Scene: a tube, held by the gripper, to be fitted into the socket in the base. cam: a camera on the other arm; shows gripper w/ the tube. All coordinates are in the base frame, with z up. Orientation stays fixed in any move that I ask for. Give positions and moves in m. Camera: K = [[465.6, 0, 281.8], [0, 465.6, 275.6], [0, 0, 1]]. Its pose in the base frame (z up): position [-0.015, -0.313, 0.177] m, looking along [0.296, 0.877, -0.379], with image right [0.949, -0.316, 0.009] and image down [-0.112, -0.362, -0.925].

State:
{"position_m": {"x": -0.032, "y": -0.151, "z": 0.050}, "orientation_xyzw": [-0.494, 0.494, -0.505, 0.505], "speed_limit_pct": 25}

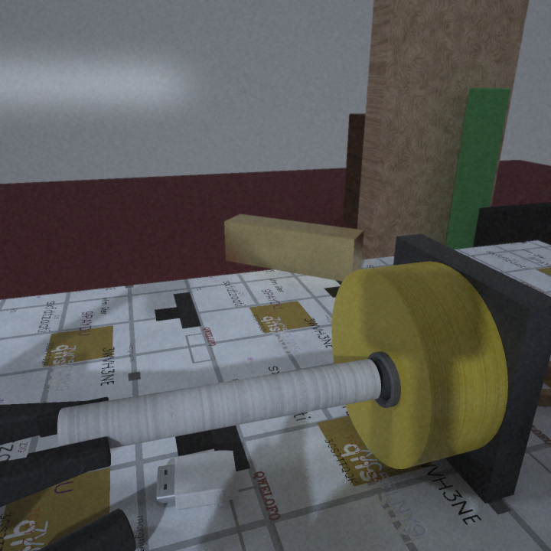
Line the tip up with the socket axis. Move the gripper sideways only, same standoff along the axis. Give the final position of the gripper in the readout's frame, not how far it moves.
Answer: {"x": -0.032, "y": -0.153, "z": 0.050}
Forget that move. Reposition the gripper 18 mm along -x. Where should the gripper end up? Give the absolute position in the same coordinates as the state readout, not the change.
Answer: {"x": -0.050, "y": -0.151, "z": 0.050}
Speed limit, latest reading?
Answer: 25%
